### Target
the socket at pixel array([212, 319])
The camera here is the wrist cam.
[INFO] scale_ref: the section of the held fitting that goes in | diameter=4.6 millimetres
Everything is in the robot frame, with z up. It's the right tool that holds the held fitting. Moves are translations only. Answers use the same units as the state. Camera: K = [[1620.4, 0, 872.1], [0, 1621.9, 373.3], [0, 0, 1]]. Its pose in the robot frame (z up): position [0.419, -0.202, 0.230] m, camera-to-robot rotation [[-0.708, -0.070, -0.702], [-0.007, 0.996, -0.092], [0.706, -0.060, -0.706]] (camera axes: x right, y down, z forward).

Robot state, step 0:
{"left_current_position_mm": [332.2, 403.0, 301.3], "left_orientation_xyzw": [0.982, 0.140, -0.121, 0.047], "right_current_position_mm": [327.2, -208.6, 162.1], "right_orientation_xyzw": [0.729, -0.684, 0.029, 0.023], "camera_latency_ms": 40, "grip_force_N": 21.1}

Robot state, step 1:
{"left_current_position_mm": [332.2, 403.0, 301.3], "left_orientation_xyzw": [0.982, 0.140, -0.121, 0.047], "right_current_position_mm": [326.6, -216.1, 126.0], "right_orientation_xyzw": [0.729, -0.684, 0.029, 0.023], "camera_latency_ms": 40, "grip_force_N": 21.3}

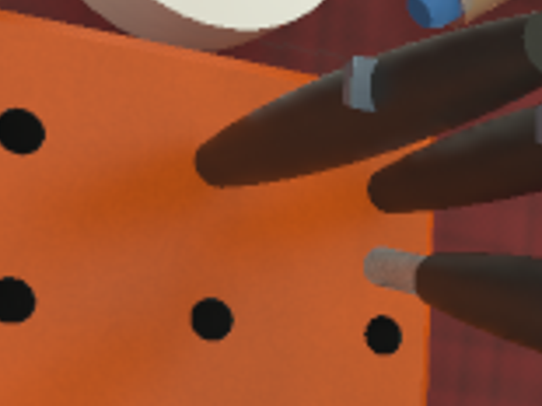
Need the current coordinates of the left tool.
[332.2, 403.0, 301.3]
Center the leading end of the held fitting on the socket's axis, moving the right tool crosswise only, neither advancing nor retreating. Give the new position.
[335.6, -211.1, 126.0]
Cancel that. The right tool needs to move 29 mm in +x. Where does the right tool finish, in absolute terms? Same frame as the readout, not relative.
[355.6, -216.1, 126.0]
